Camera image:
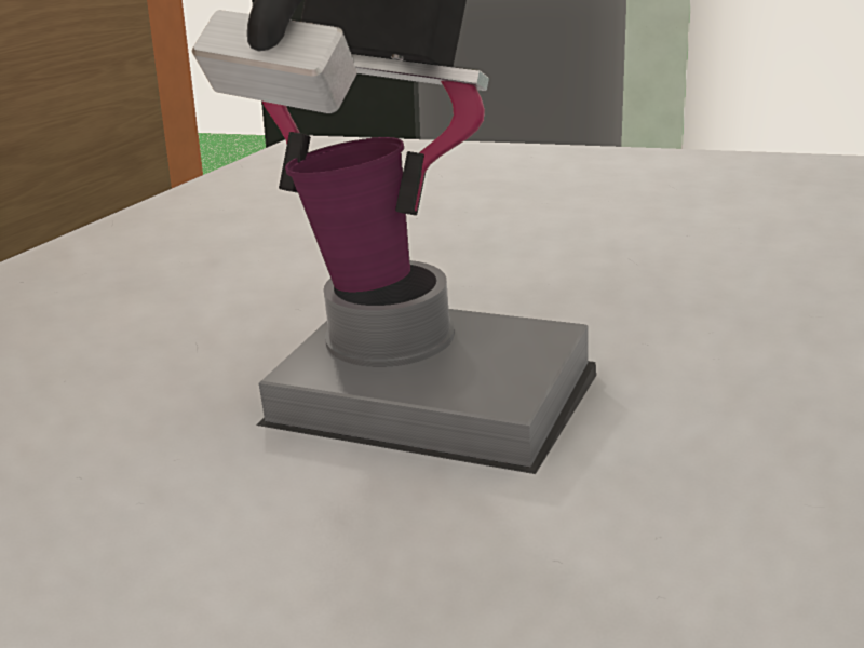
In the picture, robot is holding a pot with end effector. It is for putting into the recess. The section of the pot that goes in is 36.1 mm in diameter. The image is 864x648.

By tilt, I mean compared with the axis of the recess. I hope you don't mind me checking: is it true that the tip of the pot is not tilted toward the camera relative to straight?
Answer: No
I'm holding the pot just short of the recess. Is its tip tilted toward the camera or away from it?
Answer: Toward the camera.
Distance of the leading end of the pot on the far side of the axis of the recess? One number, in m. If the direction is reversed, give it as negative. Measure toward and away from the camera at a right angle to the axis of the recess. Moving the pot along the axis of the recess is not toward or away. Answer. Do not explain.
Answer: 0.0023
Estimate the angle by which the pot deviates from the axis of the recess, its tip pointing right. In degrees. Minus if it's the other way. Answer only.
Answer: 7
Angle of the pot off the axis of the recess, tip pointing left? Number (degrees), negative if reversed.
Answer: -7
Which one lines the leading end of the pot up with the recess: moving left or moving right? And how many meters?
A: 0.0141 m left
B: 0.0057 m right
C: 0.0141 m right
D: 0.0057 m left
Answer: B
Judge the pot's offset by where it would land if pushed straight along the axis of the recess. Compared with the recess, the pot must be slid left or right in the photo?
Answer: Right
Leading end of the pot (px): [371, 276]
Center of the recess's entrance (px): [385, 283]
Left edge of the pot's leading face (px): [333, 284]
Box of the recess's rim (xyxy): [333, 263, 436, 305]
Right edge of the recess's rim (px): [436, 278]
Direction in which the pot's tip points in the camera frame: [0.19, 0.91, 0.38]
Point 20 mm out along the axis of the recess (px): [381, 242]
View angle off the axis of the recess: 66°
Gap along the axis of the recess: 0.0033 m
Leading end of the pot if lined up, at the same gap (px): [384, 276]
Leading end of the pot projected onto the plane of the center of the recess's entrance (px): [372, 282]
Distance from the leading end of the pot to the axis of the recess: 0.0062 m
